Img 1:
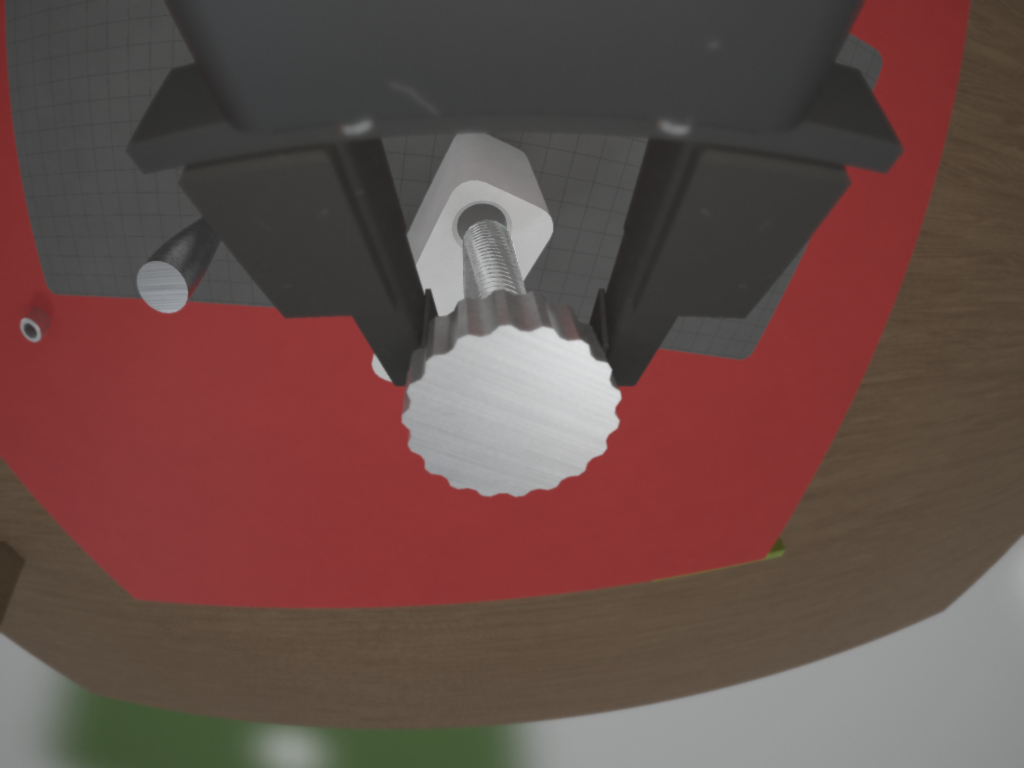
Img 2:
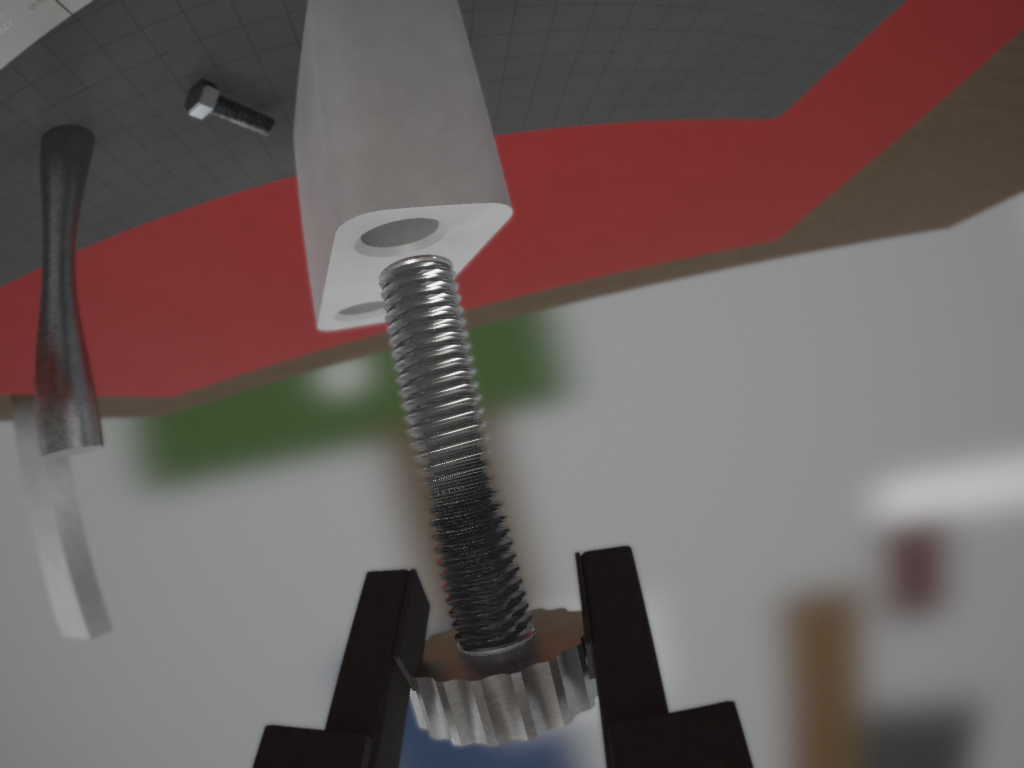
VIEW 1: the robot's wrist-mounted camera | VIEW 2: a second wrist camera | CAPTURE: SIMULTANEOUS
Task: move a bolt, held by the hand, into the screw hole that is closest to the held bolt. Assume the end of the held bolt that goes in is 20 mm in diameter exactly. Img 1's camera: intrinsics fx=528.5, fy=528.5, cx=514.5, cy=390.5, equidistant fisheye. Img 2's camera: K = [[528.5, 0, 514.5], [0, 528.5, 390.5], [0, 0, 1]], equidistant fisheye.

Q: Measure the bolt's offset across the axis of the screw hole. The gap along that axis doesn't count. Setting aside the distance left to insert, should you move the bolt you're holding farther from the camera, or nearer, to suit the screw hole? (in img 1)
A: Nearer
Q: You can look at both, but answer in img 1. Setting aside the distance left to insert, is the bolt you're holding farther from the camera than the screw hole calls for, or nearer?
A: Farther
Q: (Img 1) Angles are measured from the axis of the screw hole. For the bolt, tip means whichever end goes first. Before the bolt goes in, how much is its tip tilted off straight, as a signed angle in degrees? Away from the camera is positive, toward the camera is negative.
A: +5°
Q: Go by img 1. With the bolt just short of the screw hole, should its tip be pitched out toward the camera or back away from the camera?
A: Out toward the camera
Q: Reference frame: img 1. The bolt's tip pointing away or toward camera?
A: away
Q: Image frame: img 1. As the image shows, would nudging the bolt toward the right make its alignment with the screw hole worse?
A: Yes
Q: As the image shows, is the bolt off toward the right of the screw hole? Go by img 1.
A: Yes
